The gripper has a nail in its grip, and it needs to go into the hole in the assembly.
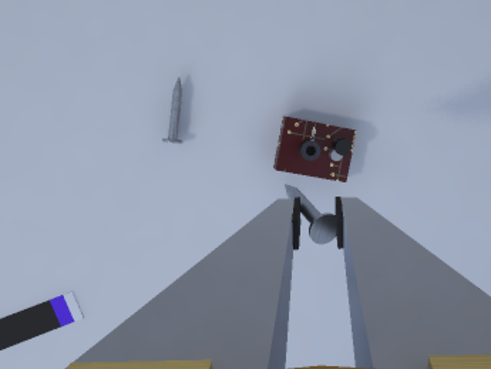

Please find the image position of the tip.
(285, 184)
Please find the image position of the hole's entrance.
(310, 150)
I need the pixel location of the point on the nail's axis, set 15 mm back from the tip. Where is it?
(304, 206)
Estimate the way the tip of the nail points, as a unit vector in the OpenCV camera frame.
[-0.42, -0.36, 0.83]
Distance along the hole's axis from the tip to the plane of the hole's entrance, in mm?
Unclear when looking along the axis: about 46 to 69 mm. A look from the side would settle it.
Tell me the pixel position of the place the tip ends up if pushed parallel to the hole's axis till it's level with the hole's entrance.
(269, 162)
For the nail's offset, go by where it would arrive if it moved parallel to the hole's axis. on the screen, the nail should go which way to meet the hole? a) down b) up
b
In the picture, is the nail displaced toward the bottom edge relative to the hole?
Yes
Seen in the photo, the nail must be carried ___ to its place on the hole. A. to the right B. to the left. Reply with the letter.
A
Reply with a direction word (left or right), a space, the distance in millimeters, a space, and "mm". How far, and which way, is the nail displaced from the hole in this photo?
left 17.8 mm
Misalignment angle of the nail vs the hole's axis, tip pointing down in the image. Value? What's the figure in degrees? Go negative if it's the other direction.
-16
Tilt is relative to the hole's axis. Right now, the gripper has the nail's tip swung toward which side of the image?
Left
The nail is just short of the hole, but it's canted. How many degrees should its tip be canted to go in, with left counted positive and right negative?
-15°
